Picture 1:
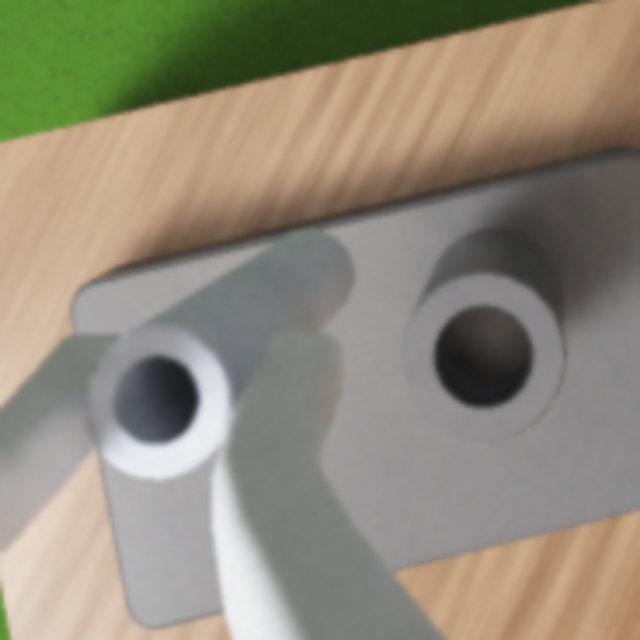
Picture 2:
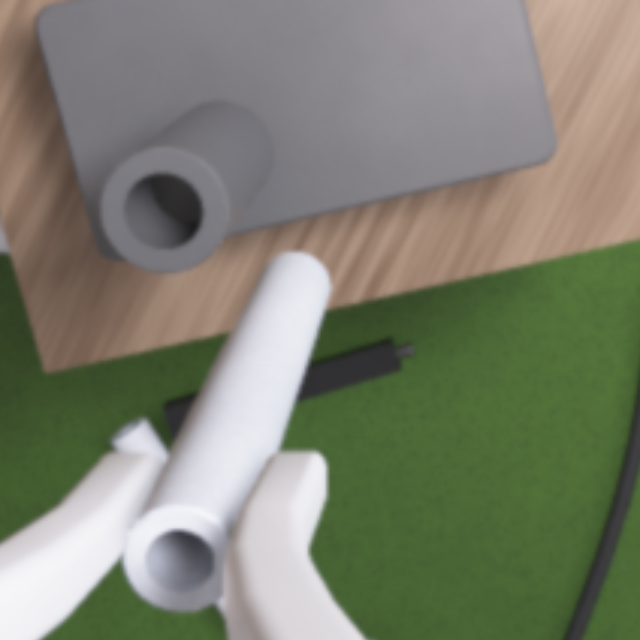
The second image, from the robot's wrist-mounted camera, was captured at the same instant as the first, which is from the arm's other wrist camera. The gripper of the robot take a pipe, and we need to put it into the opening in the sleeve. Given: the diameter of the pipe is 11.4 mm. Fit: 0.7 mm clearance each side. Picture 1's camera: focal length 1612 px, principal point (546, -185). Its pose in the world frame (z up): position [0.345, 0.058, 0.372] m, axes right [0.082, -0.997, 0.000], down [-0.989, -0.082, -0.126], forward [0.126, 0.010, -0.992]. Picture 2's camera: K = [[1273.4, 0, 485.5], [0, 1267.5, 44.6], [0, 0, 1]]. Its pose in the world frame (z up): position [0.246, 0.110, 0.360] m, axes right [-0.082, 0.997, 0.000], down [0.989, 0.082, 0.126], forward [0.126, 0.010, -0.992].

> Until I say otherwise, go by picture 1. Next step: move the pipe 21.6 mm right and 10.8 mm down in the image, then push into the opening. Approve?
Yes. It's already straight, so go ahead.
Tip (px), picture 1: (309, 276)
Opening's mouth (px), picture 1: (483, 356)
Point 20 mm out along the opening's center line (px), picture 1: (477, 392)
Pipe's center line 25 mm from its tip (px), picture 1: (274, 304)
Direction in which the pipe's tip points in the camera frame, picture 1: [0.01, 0.16, 0.99]
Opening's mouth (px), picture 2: (163, 211)
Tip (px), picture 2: (294, 286)
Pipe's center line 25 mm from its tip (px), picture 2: (268, 348)
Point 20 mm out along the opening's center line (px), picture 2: (129, 246)
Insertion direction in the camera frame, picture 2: [0.00, -0.13, 0.99]
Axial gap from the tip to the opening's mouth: 5.4 mm
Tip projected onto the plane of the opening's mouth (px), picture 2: (299, 276)
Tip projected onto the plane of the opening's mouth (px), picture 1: (315, 269)
